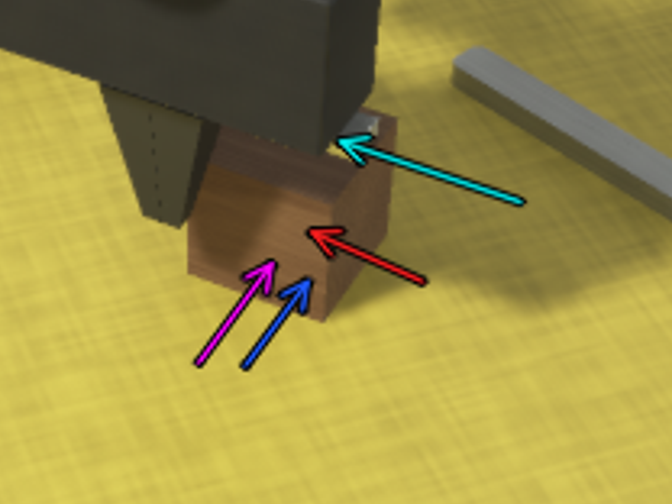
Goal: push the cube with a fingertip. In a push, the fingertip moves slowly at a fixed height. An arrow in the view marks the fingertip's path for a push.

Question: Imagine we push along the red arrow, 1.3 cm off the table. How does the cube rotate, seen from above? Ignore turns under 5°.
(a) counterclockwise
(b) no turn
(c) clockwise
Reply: b
